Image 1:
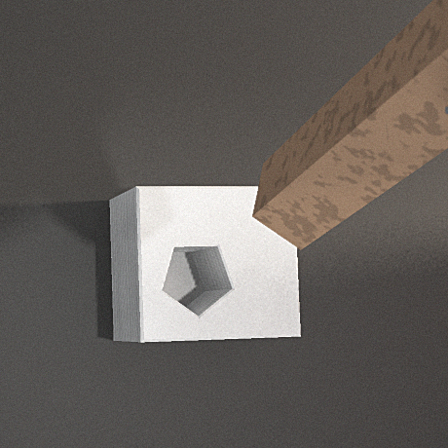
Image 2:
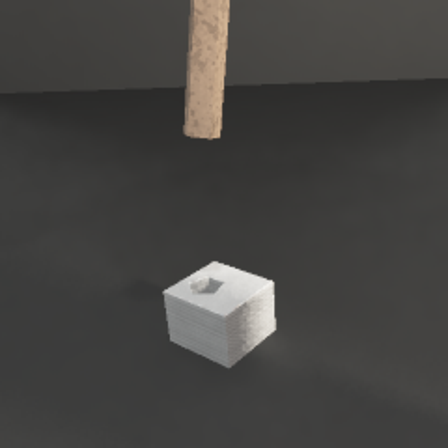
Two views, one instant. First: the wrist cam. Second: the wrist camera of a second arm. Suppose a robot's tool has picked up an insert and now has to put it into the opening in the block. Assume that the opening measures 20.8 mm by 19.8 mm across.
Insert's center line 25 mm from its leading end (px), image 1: (343, 162)

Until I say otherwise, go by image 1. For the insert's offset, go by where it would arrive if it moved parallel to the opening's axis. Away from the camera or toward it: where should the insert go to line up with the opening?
Away from it

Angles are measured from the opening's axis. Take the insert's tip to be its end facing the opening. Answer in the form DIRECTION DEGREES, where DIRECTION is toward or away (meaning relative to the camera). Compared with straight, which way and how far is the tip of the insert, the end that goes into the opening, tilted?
toward 3

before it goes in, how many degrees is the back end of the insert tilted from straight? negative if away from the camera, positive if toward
-3°
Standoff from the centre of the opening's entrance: 88 mm

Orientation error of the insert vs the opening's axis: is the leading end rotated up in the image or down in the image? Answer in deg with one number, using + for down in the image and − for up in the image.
11

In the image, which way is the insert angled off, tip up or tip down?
Tip down
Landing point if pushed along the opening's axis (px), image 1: (180, 234)
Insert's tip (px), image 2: (201, 135)

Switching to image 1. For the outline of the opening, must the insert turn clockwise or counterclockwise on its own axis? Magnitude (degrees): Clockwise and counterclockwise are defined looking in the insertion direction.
0 degrees
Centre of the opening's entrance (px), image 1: (197, 277)

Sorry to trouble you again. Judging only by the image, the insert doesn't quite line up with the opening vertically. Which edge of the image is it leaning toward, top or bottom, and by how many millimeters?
Top, 13 mm

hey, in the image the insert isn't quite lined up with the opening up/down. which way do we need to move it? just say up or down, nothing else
down
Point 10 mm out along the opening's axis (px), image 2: (204, 270)
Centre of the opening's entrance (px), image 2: (205, 285)
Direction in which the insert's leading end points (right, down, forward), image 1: [-0.24, 0.29, 0.93]
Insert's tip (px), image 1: (295, 201)
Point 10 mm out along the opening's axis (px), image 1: (208, 275)
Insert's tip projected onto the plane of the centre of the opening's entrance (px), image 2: (214, 274)
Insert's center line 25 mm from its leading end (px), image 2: (204, 89)
